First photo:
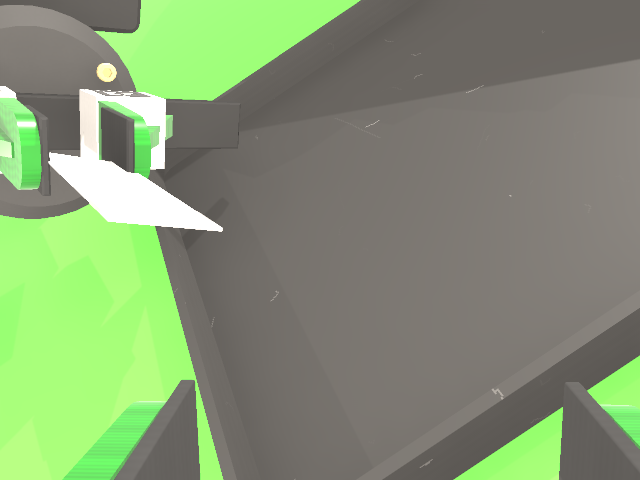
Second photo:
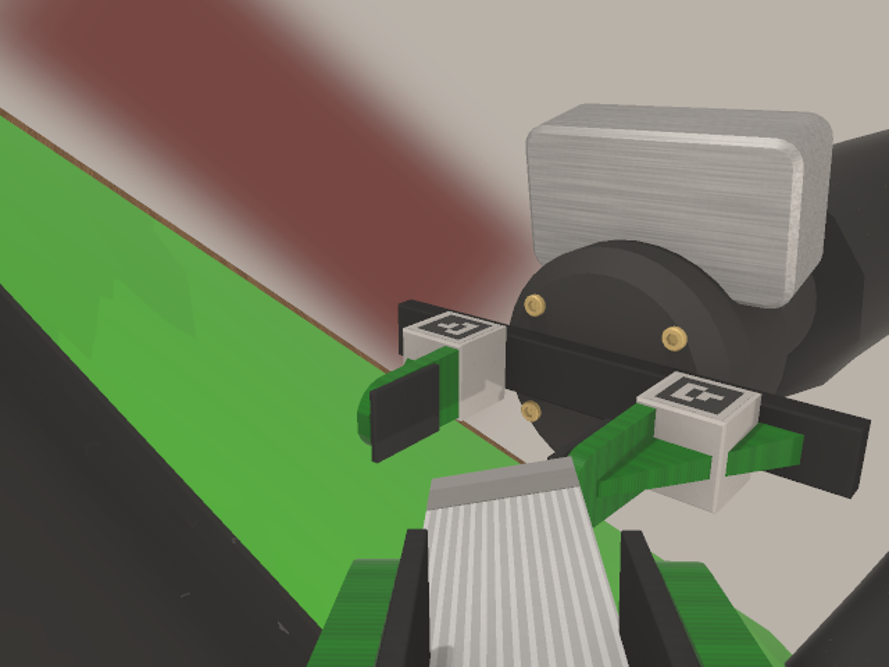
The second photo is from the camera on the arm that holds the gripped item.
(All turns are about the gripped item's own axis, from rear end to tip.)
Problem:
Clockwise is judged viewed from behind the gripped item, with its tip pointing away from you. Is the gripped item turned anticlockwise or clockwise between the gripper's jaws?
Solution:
anticlockwise

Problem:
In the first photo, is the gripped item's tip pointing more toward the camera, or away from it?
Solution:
toward
